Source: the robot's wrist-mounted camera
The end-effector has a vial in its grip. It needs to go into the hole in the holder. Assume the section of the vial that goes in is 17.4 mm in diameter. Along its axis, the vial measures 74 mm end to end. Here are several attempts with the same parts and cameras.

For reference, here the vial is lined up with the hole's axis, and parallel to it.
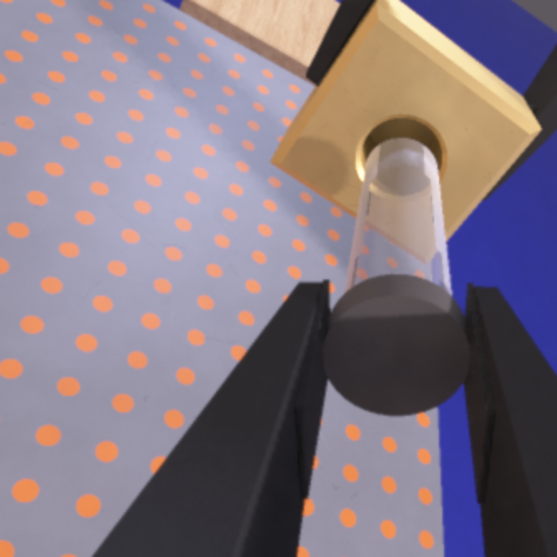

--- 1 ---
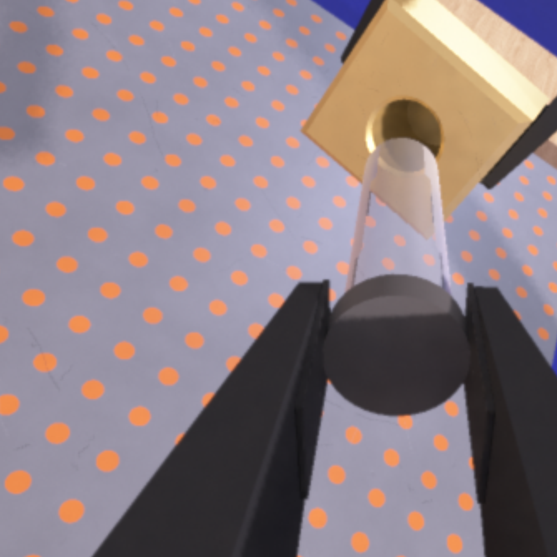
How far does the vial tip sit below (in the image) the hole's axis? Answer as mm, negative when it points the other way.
1.0
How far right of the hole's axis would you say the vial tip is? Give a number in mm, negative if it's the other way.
8.9

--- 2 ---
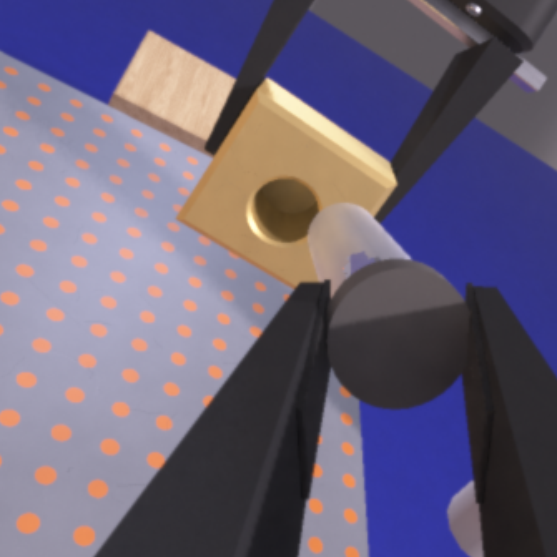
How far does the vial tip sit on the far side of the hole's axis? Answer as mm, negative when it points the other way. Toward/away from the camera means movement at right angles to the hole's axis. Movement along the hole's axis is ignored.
-8.7
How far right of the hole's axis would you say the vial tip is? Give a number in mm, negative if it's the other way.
16.3

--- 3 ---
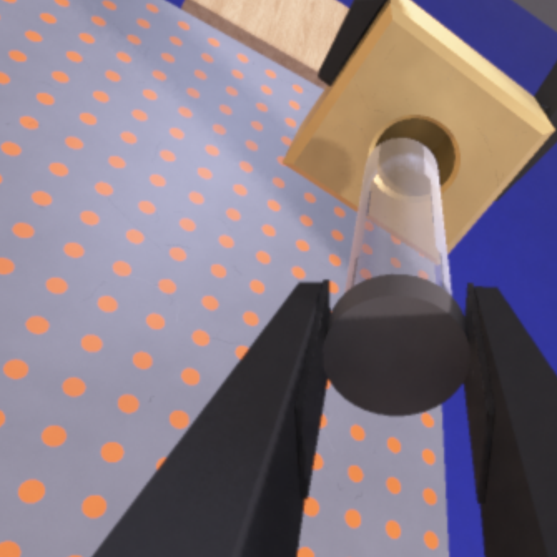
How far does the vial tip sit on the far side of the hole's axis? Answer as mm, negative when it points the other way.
0.0
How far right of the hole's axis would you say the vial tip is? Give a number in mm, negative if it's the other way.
-3.2
